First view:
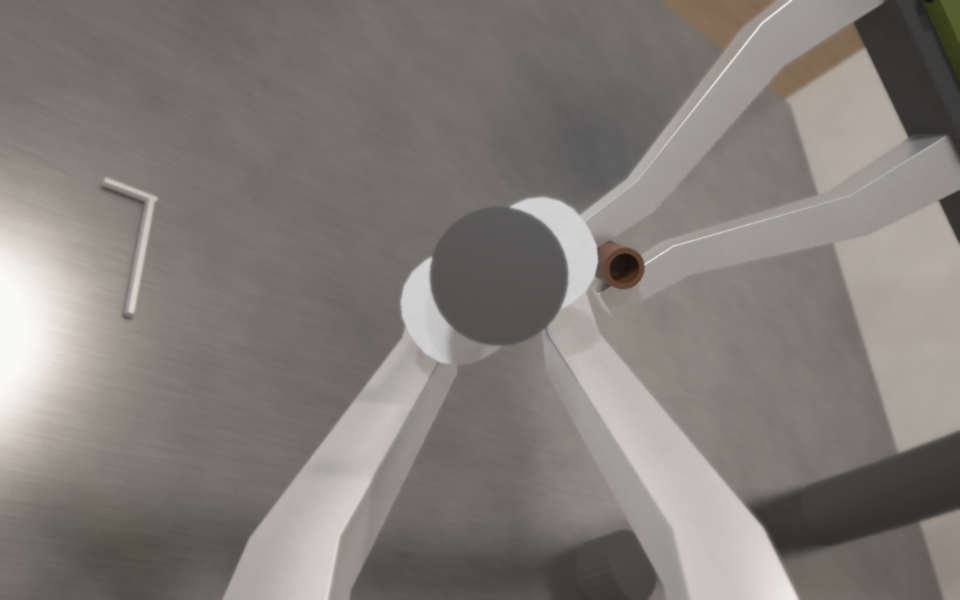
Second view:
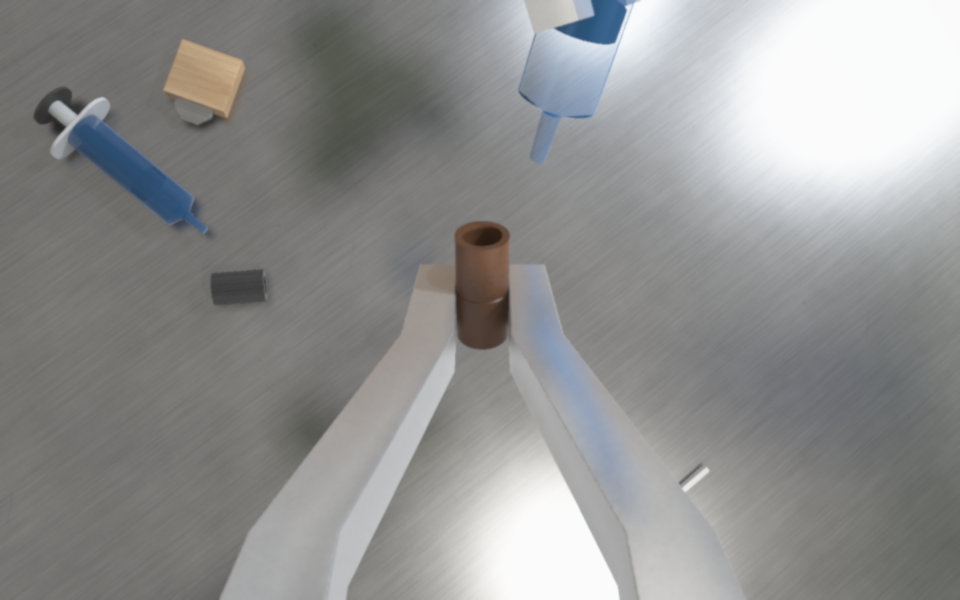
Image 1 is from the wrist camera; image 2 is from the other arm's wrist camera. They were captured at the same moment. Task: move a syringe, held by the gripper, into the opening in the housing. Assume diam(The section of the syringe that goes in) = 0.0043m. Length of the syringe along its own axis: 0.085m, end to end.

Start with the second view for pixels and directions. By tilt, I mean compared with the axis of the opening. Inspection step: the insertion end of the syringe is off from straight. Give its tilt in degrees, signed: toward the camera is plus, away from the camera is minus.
2°
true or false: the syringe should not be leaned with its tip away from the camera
false
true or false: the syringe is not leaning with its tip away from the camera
true
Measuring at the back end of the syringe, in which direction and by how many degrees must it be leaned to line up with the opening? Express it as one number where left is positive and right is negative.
+15°
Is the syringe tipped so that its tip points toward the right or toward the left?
Its tip points toward the left.
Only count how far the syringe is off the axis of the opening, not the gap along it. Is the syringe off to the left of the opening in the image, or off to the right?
It's off to the right.
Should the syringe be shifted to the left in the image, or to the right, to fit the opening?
It should be shifted to the left.
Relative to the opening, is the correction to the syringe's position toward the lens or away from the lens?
Toward the lens
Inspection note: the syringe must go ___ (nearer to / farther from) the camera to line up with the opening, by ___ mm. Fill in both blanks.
Nearer to, 30.0 mm
